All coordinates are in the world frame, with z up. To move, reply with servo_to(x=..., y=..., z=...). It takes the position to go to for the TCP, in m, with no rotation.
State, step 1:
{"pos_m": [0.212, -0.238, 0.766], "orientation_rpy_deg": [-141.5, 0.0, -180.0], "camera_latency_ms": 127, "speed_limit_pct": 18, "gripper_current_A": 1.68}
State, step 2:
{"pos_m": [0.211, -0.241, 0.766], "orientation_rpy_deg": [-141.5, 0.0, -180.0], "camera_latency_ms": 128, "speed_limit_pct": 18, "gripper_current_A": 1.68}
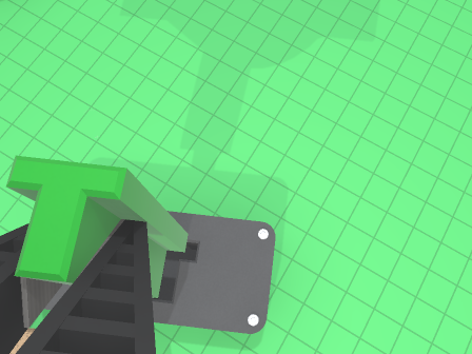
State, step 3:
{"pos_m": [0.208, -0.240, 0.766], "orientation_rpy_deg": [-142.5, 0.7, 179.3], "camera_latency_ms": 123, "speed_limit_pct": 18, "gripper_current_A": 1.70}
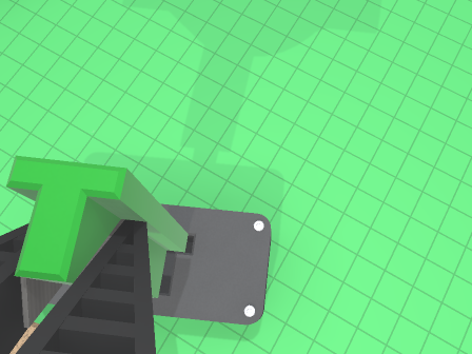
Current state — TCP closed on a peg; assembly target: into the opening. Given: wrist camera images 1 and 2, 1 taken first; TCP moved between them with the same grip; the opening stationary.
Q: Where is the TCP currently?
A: [0.208, -0.240, 0.766]
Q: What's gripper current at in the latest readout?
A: 1.70 A
